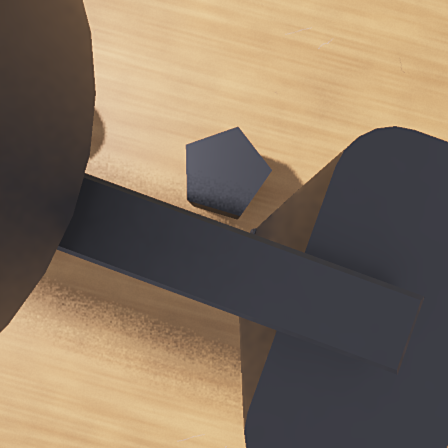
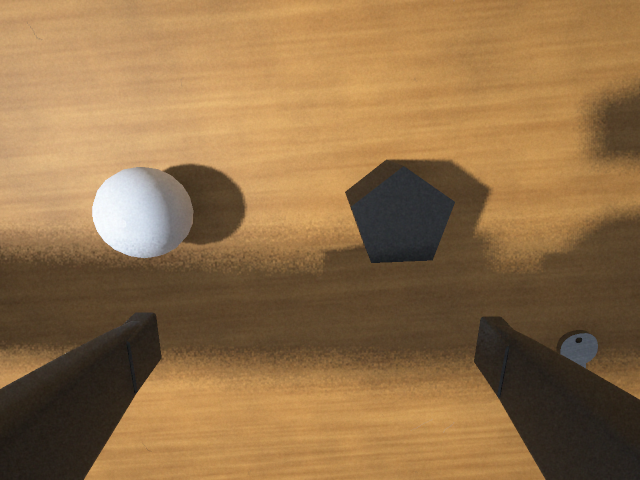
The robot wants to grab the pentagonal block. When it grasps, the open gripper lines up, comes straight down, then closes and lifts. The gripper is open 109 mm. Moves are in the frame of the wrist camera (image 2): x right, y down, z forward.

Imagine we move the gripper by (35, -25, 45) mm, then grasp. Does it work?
Yes.

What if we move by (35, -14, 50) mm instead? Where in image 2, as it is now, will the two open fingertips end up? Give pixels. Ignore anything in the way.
(277, 279) and (503, 282)

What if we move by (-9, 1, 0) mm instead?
(133, 338) and (450, 342)

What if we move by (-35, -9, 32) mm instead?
(112, 295) and (364, 298)

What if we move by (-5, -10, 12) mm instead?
(160, 302) and (450, 305)

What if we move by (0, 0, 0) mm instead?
(159, 336) and (476, 339)

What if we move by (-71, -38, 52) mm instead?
(62, 230) and (285, 232)
